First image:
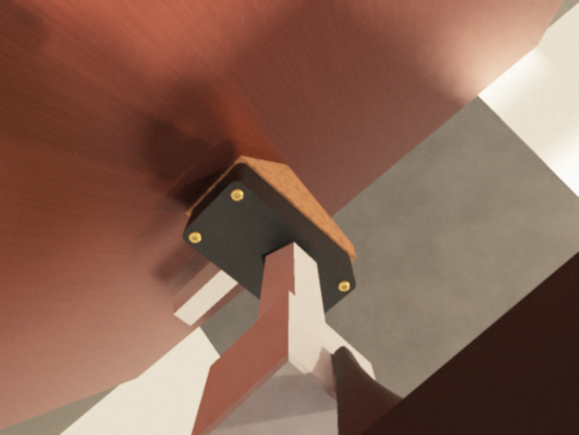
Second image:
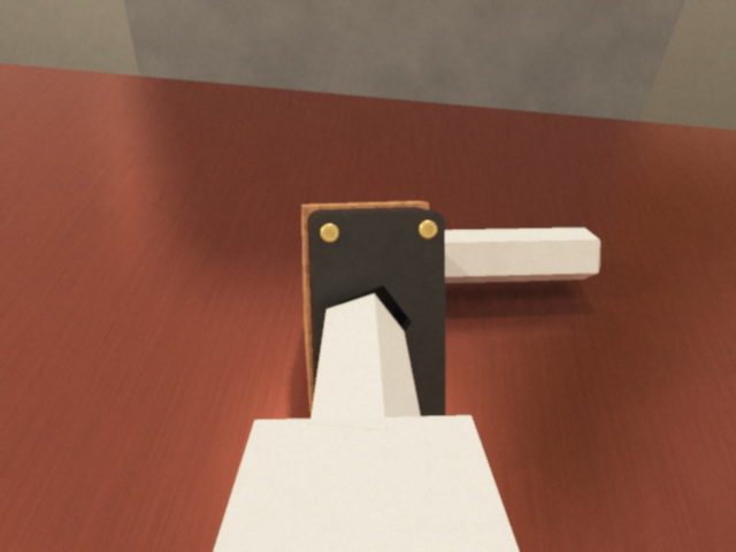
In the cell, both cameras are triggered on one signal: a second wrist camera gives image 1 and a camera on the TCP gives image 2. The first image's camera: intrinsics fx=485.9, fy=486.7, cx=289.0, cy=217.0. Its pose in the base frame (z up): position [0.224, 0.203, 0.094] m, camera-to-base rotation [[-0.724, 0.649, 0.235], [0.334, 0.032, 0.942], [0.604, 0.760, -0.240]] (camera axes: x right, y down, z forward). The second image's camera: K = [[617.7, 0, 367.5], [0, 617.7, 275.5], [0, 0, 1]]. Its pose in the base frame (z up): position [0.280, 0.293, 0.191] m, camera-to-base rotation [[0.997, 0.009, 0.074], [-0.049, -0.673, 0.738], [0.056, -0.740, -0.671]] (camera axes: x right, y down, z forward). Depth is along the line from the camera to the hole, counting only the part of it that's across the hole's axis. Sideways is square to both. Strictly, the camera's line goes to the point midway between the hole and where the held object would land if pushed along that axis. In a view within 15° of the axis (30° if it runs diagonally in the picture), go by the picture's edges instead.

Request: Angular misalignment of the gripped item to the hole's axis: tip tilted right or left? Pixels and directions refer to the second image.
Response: Right
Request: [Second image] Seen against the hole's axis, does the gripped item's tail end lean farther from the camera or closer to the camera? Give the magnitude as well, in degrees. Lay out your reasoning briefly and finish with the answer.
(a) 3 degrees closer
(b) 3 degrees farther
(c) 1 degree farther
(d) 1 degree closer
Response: Tip at (361, 330)
50 mm back along its center line: (363, 415)
If it were straight, that would be at (391, 387)
The difference has a component of 11.2 px farther from the camera
At about 4.34 px/mm, that's 11.2 / 4.34 = 2.6 mm
Its tail end leans asin(2.6 / 50) = 3° that way, so its tip points closer to the camera
=> b
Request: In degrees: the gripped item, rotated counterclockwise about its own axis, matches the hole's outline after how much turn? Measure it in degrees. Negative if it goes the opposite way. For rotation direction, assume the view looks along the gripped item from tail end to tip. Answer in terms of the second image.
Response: 0
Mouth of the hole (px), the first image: (285, 265)
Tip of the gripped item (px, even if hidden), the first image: (290, 266)
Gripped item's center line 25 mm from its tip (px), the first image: (290, 288)
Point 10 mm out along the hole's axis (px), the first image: (284, 276)
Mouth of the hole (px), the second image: (371, 324)
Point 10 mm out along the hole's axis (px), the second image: (376, 332)
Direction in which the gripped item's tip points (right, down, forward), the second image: [-0.02, -0.28, 0.96]
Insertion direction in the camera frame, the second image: [-0.14, -0.16, 0.98]
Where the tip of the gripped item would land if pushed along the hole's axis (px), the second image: (359, 326)
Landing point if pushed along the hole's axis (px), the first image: (290, 260)
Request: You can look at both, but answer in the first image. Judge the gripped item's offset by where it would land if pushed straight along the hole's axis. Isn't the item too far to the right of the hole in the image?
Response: Yes
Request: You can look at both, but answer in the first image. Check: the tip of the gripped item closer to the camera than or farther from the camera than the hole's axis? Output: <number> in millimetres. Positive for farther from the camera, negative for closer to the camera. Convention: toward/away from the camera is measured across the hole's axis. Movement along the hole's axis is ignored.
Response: -2.9
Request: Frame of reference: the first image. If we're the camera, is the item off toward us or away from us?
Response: toward us
